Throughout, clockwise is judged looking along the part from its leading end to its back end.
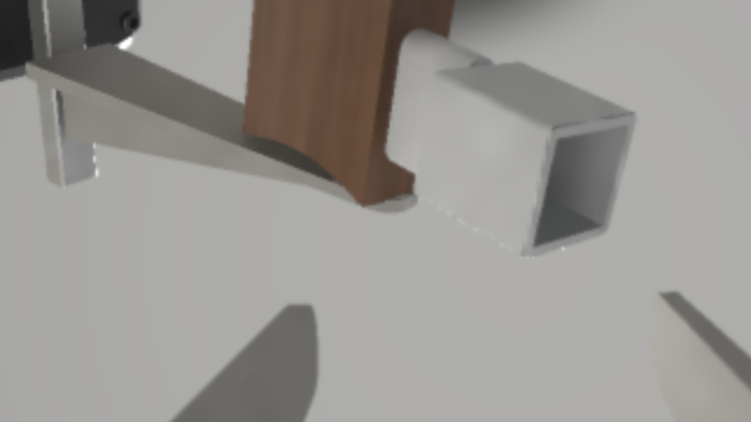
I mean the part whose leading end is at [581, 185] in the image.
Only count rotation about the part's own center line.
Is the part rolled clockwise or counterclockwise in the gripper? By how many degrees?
5° clockwise
